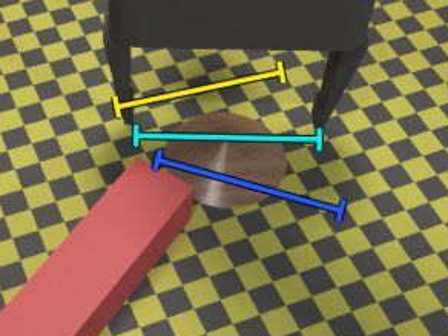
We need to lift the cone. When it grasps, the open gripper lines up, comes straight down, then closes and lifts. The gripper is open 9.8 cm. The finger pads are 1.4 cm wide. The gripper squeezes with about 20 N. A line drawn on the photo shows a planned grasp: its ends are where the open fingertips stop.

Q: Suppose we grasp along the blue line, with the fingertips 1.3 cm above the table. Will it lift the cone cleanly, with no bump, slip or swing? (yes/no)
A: no
